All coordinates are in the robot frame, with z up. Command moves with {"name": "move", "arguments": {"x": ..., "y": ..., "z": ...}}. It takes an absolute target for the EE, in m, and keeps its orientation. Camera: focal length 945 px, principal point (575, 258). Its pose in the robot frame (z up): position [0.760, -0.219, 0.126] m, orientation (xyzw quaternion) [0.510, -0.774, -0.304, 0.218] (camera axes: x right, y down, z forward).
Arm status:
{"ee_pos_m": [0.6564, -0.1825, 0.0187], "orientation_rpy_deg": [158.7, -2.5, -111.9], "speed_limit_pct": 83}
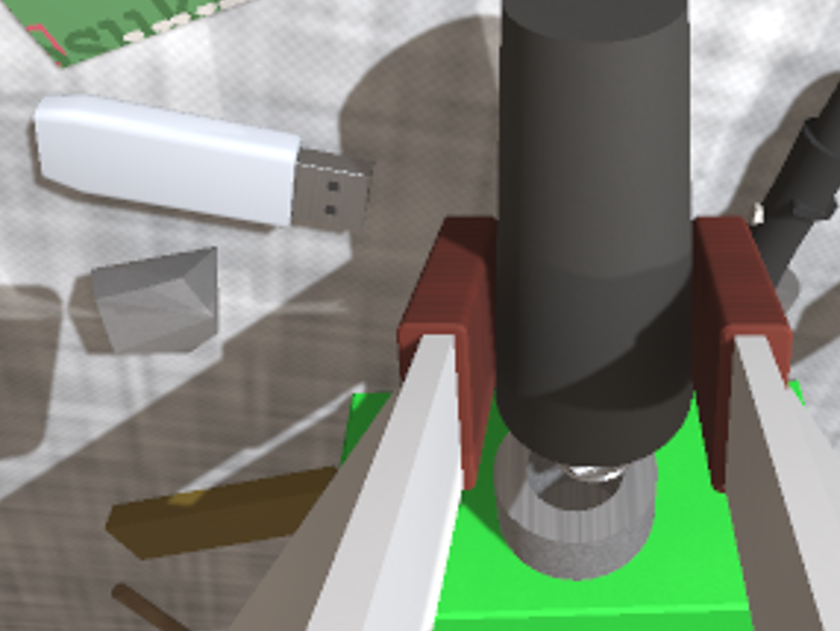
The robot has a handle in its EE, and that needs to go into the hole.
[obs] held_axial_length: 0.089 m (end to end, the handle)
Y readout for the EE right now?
-0.1825
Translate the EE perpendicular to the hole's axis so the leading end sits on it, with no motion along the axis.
{"name": "move", "arguments": {"x": 0.6576, "y": -0.1794, "z": 0.0210}}
